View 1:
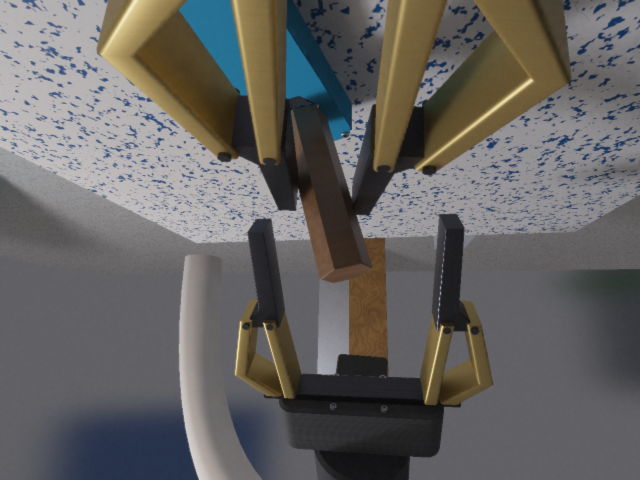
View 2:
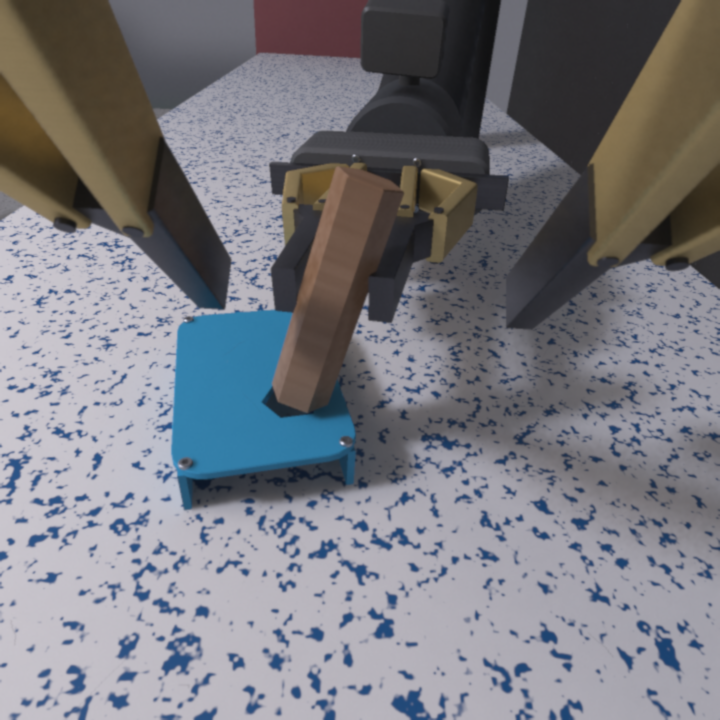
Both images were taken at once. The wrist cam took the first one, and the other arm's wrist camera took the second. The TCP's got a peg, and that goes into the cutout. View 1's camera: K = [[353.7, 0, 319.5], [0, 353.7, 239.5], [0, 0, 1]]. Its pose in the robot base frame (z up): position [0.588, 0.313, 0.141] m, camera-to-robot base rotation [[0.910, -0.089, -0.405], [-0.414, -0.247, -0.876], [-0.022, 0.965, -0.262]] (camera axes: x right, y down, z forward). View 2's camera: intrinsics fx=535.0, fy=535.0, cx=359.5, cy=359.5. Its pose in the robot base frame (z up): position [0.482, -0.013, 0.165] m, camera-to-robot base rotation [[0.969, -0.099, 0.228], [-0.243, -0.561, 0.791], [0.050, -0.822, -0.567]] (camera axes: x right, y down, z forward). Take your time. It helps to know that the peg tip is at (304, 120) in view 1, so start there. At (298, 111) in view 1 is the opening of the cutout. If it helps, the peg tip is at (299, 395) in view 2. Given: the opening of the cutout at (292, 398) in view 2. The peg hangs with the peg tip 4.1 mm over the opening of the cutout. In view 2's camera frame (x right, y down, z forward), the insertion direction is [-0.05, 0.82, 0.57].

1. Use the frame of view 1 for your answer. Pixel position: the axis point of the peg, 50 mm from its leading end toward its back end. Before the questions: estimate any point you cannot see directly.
(325, 196)
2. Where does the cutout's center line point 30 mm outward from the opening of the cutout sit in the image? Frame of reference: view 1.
(296, 160)
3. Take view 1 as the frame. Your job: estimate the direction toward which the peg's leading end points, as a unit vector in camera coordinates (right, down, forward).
[-0.23, -0.89, 0.39]
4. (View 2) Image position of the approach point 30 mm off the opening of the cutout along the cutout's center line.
(291, 338)
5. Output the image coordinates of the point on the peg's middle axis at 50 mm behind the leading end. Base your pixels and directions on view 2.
(334, 288)
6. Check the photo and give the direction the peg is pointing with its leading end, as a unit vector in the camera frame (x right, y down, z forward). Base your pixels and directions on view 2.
[-0.32, 0.83, 0.46]
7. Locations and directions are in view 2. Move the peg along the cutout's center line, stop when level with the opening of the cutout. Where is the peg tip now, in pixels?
(299, 402)
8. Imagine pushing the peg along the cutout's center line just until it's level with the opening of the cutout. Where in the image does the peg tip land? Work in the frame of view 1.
(304, 113)
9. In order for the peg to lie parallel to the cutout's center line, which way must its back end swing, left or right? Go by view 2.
left
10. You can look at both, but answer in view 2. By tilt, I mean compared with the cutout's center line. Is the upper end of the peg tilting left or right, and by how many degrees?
Right, 16 degrees
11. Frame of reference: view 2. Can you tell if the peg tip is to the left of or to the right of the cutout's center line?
right
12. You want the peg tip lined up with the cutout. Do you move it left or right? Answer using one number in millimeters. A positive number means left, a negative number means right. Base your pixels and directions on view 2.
+3
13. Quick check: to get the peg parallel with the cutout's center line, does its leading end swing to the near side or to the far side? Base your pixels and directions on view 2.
far side
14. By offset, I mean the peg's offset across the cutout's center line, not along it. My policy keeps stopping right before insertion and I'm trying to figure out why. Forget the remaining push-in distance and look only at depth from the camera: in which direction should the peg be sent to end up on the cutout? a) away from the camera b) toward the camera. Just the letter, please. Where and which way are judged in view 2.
a
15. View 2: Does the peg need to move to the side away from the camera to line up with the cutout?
Yes
